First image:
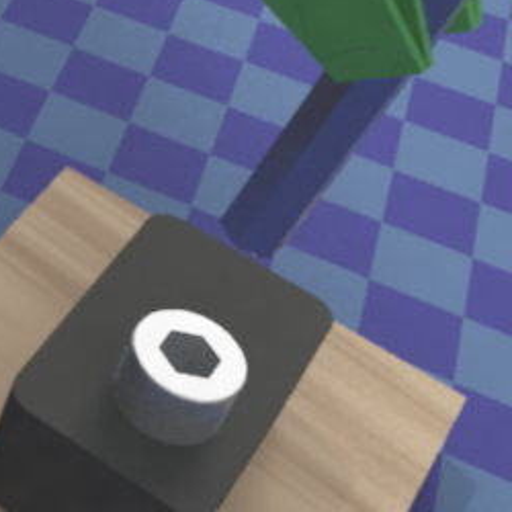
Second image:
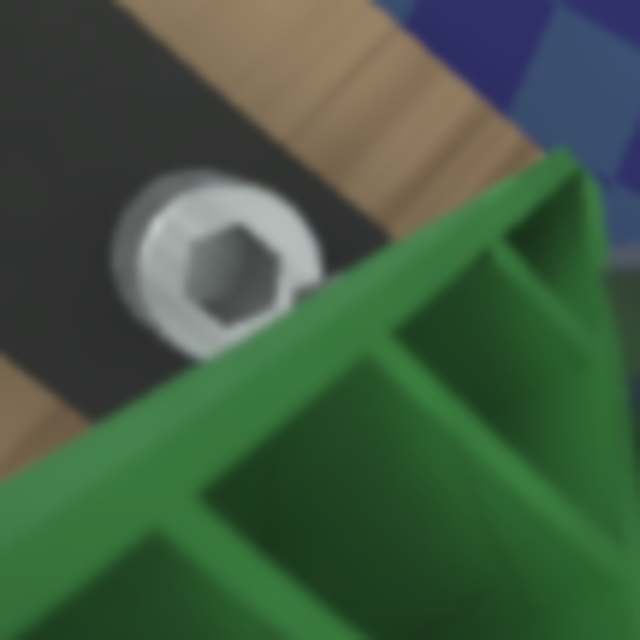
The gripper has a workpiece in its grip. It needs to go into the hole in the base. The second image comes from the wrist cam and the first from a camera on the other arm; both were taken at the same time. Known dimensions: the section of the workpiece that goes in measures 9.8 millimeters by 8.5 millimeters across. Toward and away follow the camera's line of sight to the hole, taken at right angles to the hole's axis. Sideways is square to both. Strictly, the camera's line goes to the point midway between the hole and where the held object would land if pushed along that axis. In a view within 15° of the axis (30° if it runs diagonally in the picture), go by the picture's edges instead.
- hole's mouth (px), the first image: [189, 353]
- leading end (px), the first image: [249, 236]
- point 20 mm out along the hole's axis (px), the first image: [231, 272]
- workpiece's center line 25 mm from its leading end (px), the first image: [338, 113]
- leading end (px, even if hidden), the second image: [338, 330]
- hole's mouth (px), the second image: [233, 275]
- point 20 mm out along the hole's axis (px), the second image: [303, 313]
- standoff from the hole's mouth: 28.0 mm
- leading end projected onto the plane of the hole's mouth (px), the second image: [233, 276]
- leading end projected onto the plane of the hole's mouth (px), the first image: [189, 353]
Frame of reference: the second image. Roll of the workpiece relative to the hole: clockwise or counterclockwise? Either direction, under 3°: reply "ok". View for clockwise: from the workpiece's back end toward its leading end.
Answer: clockwise
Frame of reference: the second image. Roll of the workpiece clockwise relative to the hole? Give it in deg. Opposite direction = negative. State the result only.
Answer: 8
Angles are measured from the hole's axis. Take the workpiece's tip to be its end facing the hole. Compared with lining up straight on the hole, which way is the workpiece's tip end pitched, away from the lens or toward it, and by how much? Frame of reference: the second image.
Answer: Away from the lens, 7°
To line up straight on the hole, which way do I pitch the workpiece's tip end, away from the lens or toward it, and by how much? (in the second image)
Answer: Toward the lens, 7°
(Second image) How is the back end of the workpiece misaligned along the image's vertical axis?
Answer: Tilted up
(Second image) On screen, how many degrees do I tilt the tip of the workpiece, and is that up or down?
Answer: 7°, up
